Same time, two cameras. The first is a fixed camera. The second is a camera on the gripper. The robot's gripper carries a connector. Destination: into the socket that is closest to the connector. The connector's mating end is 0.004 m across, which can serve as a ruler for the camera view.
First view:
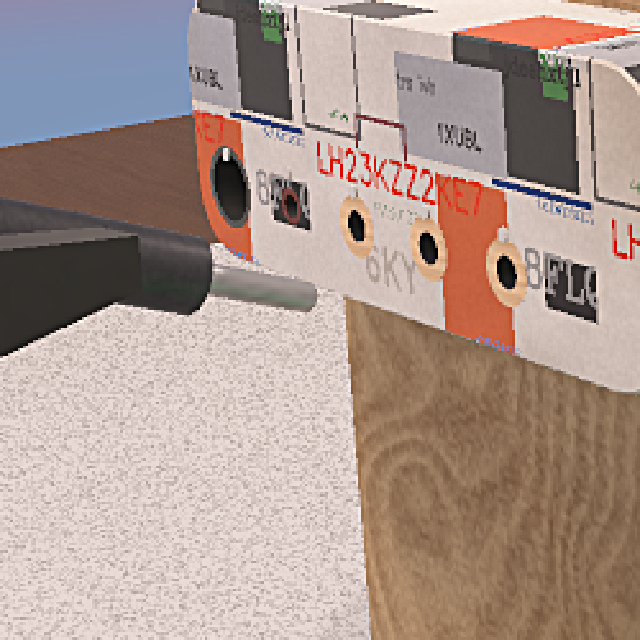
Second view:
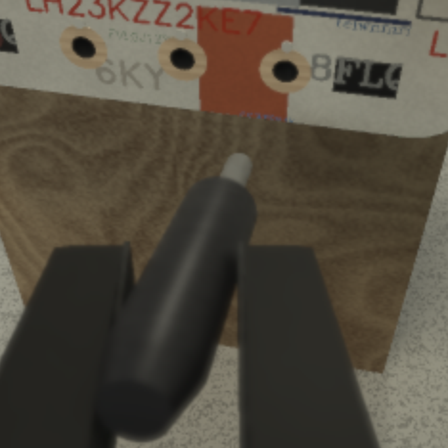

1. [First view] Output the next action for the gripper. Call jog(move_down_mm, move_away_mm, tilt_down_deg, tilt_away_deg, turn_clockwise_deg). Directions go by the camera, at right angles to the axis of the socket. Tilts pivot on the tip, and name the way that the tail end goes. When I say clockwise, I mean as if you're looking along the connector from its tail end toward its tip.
jog(2.3, -2.2, 19, 8, 0)
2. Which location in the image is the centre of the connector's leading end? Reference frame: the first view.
(311, 298)
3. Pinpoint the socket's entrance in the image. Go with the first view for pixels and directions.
(506, 272)
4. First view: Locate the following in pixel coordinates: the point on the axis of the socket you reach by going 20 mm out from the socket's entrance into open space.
(378, 302)
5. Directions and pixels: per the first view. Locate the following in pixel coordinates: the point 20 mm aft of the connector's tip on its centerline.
(177, 273)
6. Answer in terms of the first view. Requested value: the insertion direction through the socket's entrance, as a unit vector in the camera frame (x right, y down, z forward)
[0.83, -0.22, 0.52]
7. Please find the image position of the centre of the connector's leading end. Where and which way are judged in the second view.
(239, 164)
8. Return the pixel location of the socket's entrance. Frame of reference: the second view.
(285, 71)
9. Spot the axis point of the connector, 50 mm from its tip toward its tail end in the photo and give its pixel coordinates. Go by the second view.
(159, 353)
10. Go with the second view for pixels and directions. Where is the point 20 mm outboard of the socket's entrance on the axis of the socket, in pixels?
(266, 141)
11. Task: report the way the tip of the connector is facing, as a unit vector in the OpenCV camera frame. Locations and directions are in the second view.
[0.16, -0.43, 0.89]
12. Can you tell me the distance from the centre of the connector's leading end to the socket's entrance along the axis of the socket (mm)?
28.1 mm
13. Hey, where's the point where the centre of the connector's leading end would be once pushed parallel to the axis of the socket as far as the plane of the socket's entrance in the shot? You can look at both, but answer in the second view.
(270, 62)
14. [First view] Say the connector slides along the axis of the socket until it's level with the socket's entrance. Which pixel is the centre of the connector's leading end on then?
(494, 257)
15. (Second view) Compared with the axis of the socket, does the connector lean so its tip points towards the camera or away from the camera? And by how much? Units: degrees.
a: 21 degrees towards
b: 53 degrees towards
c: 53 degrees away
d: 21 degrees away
d
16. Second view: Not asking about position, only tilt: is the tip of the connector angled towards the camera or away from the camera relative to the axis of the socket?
Away
